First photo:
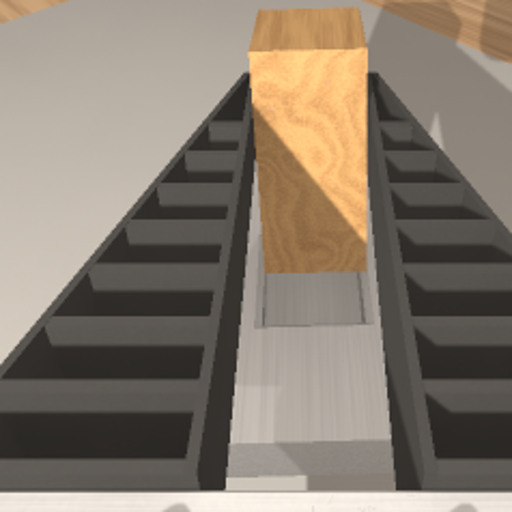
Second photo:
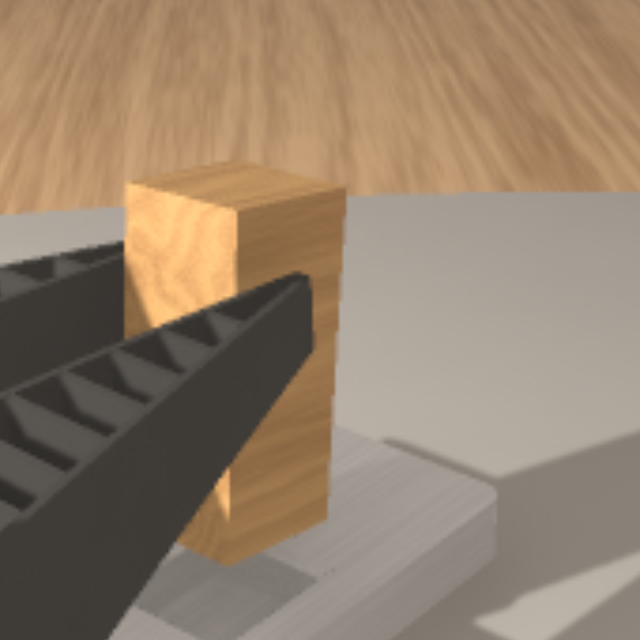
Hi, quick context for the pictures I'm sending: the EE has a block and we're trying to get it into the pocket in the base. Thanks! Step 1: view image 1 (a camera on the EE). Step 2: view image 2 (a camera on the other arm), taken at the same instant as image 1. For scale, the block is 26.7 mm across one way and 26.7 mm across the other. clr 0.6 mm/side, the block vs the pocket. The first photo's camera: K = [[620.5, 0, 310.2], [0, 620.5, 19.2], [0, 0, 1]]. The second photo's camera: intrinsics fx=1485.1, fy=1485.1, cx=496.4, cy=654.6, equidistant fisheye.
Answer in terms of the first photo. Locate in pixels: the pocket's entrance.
(312, 275)
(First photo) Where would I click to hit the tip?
(315, 237)
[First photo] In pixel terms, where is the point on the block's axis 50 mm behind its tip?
(309, 79)
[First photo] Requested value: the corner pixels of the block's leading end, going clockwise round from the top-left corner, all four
(270, 207), (359, 205), (366, 271), (264, 273)
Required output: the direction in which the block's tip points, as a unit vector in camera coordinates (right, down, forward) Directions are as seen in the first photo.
[0.03, 0.93, 0.37]
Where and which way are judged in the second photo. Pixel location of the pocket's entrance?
(216, 578)
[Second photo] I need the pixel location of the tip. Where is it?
(226, 519)
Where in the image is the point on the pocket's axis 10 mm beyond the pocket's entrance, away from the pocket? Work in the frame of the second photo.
(213, 534)
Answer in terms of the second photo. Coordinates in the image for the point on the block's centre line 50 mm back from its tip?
(233, 262)
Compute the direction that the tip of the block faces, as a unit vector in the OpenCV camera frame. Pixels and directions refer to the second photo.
[-0.10, 0.85, 0.51]
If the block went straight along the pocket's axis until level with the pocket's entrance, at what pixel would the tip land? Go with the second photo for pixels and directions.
(230, 573)
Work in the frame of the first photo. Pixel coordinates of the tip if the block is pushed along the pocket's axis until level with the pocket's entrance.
(315, 266)
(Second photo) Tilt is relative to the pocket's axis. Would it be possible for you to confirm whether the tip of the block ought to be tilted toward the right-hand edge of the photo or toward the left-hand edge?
It ought to be tilted toward the right-hand edge.
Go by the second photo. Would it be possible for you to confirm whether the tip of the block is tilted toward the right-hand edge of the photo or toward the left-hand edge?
It is tilted toward the left-hand edge.
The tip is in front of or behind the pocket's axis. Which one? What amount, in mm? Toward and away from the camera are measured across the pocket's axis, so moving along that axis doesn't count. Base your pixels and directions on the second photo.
Behind, 1.5 mm
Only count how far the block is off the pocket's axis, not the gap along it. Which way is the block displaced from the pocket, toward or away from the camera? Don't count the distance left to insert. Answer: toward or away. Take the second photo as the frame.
away
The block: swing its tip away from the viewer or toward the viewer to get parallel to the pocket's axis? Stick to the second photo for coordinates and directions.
Away
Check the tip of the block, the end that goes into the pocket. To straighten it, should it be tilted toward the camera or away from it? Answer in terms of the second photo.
Away from it
